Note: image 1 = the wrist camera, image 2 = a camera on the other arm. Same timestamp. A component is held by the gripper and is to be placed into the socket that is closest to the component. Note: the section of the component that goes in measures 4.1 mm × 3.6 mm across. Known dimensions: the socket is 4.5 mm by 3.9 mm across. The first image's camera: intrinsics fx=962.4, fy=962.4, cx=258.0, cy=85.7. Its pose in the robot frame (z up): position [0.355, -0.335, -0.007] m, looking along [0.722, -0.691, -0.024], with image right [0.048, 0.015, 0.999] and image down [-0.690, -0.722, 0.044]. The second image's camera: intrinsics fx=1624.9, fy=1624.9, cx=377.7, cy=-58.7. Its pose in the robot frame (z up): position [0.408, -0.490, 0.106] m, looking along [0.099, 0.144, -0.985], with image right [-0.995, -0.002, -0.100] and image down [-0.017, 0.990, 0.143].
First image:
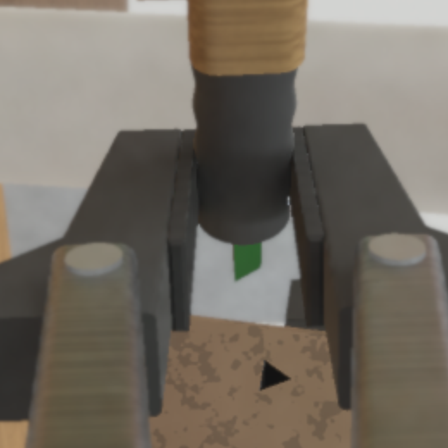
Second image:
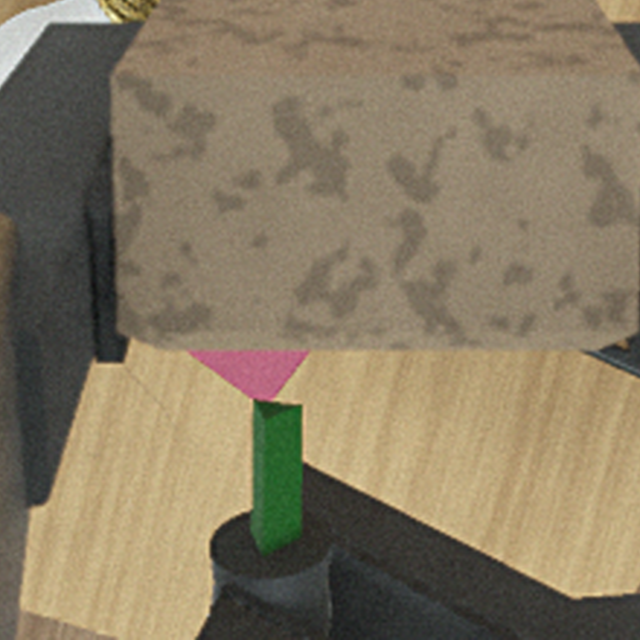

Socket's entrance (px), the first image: (271, 376)
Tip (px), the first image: (242, 269)
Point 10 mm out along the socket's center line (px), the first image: (271, 337)
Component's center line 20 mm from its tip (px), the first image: (243, 162)
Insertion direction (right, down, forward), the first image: [0.01, 0.72, 0.69]
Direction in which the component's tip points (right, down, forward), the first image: [-0.02, 0.74, 0.68]
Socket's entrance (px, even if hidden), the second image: (315, 183)
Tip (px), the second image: (273, 407)
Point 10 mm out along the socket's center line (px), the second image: (316, 313)
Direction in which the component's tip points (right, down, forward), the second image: [0.02, -0.99, -0.15]
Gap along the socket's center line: 19.4 mm
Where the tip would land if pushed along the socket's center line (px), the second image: (270, 165)
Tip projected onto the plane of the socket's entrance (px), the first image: (245, 350)

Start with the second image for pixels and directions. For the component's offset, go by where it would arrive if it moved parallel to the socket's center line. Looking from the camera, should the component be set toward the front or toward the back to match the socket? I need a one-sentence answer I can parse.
It should be set toward the front.

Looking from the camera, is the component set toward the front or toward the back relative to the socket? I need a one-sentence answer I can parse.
It is set toward the back.

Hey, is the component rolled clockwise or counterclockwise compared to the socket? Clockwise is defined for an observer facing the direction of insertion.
Counterclockwise

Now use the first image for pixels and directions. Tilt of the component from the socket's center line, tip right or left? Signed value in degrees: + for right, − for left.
-1.4
